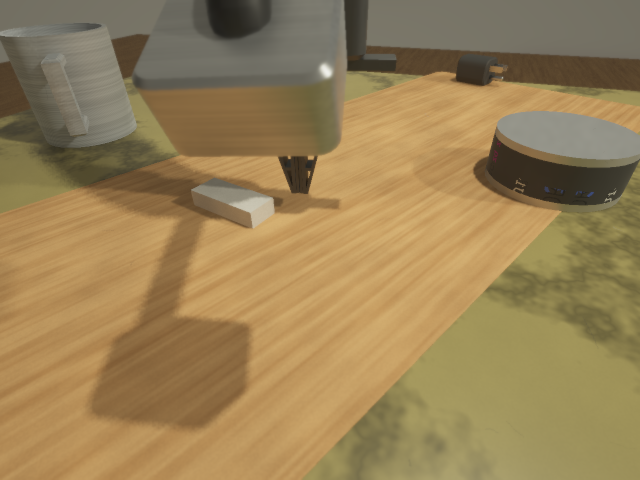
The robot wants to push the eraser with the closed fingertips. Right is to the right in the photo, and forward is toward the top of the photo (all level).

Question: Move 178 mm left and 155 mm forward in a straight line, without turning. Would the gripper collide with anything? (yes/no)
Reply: yes
